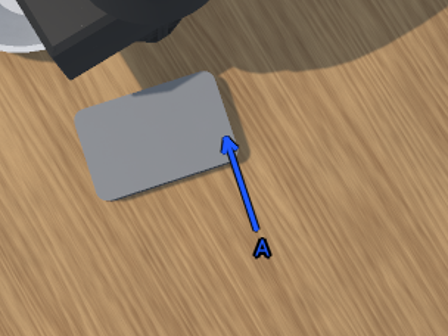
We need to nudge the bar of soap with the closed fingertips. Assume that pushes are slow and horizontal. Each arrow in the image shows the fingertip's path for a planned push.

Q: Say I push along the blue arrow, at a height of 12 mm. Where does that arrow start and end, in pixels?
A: From (256, 229) to (226, 138)

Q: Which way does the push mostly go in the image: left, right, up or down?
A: up

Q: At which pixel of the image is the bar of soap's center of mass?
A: (156, 137)

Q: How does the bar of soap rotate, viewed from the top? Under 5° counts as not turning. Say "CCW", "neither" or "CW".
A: CCW
